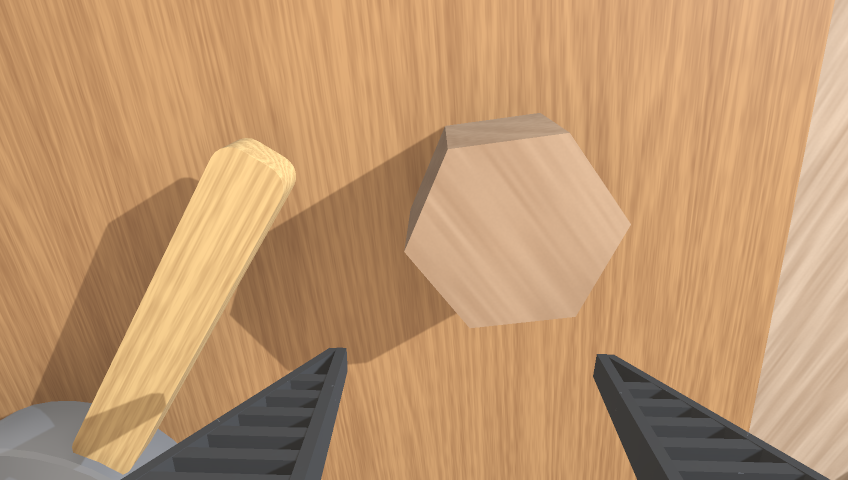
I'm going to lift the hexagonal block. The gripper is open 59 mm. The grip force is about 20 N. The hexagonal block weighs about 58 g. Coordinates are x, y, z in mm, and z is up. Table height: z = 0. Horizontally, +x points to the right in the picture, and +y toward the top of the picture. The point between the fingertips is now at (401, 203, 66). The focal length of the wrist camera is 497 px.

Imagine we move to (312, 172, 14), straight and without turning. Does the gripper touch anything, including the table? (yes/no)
yes

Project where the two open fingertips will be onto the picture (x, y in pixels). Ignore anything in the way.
(131, 341) and (293, 345)

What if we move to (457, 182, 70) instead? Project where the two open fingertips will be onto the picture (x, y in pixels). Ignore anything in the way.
(579, 444) and (822, 451)
